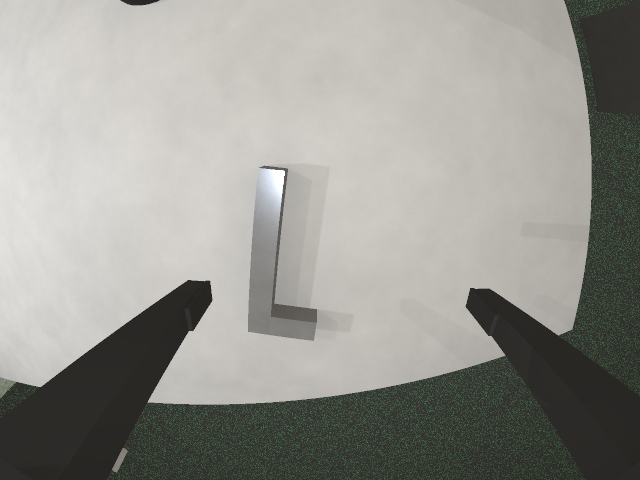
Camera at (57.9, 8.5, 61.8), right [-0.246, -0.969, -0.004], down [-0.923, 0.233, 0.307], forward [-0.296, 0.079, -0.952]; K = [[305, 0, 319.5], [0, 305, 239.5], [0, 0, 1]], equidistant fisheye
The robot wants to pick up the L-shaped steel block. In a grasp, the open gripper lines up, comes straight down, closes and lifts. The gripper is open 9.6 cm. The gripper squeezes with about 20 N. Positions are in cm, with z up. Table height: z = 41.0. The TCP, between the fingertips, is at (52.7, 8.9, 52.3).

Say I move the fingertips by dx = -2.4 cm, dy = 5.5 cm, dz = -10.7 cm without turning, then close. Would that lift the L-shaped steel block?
Yes.

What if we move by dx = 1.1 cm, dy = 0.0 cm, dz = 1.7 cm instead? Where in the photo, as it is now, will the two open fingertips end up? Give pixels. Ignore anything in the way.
(181, 284) and (487, 293)

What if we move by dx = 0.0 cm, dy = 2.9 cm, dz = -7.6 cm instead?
(211, 242) and (368, 248)

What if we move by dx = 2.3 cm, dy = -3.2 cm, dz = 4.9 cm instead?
(236, 267) and (629, 270)

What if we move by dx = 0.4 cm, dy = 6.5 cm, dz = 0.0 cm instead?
(92, 305) and (300, 329)
